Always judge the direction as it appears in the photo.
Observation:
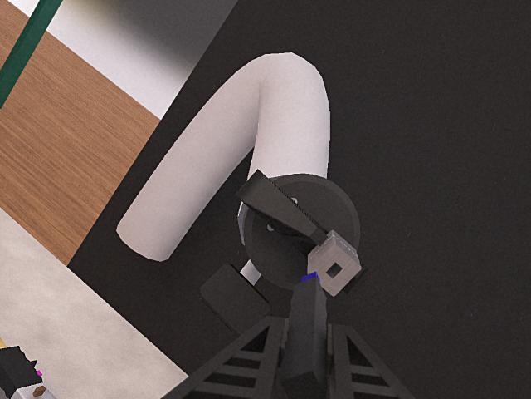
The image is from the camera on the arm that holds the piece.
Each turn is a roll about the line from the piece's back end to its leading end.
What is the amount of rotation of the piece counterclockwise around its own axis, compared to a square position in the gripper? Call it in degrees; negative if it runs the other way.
29.6
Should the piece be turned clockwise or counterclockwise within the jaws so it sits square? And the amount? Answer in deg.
29.6 deg clockwise
